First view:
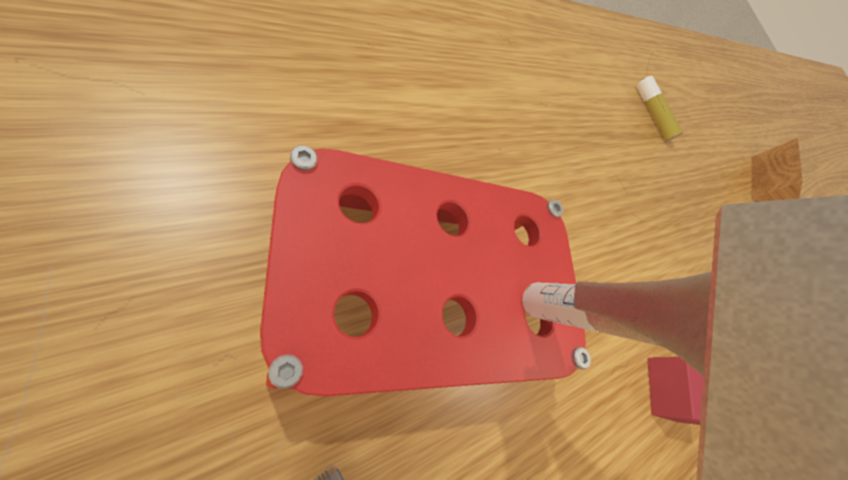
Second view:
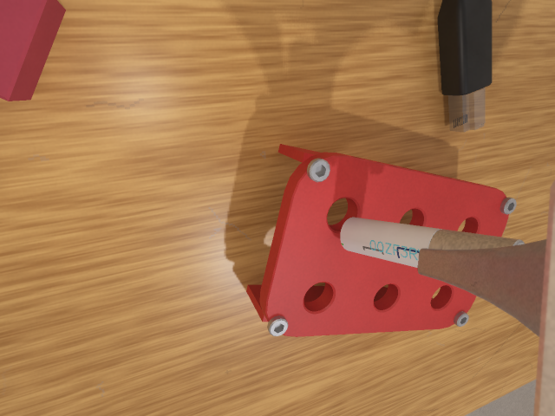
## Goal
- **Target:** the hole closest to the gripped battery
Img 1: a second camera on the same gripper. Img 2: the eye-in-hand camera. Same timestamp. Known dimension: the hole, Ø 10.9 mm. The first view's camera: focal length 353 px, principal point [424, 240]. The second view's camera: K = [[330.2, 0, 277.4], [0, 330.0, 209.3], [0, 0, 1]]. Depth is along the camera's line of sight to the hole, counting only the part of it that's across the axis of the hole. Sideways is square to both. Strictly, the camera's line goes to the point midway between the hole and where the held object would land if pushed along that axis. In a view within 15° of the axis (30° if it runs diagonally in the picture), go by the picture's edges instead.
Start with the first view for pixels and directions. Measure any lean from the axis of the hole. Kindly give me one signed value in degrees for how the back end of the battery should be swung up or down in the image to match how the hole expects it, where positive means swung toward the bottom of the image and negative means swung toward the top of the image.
-12°

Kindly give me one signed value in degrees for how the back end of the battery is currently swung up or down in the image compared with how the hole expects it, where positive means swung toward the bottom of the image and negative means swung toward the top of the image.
+12°

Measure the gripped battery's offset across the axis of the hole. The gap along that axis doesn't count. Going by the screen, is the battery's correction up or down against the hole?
The correction is down on the screen.

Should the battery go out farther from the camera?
Yes

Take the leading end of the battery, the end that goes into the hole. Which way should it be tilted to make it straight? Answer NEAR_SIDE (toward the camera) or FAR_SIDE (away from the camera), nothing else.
NEAR_SIDE
